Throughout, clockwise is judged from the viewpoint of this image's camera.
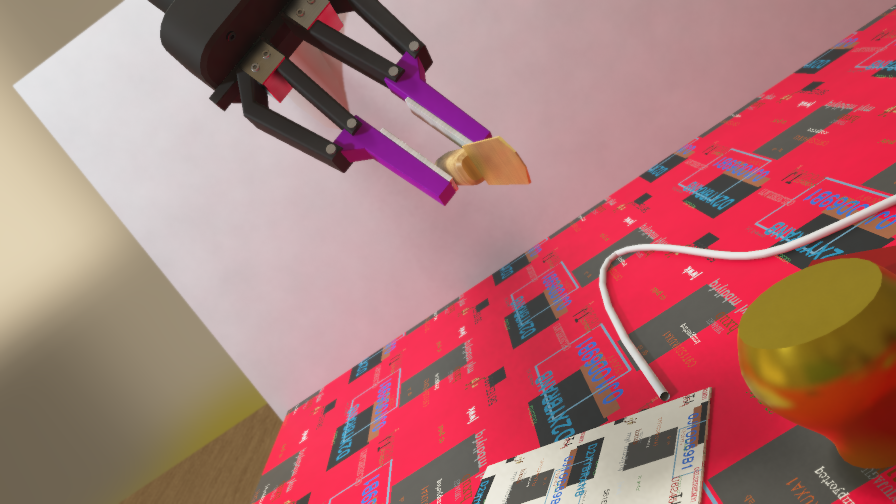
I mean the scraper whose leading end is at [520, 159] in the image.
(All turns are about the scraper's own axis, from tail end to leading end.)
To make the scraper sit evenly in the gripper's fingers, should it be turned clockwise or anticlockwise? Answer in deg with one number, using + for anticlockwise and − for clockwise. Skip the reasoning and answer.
15

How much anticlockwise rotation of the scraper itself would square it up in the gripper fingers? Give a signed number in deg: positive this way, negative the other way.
15
